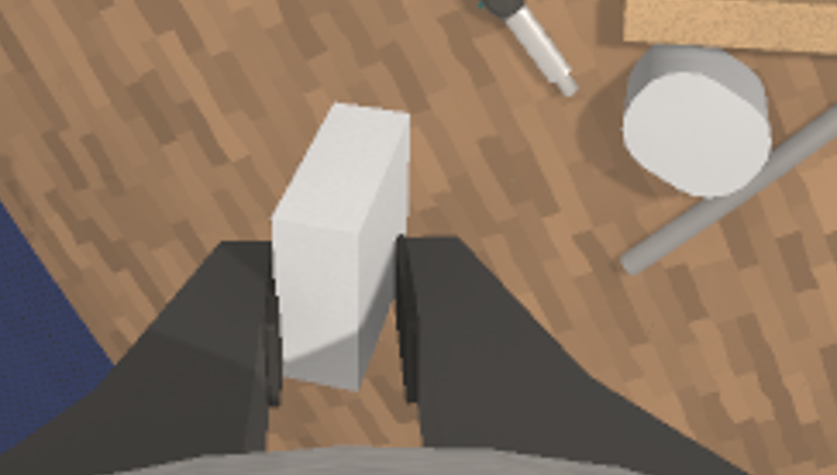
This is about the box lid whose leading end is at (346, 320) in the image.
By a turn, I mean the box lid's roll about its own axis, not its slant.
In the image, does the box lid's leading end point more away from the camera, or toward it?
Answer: Away
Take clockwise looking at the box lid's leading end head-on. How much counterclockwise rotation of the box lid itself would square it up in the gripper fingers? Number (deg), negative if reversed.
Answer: -17.3
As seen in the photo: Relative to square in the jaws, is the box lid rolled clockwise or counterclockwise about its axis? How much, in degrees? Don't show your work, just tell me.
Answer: 17.3 deg clockwise
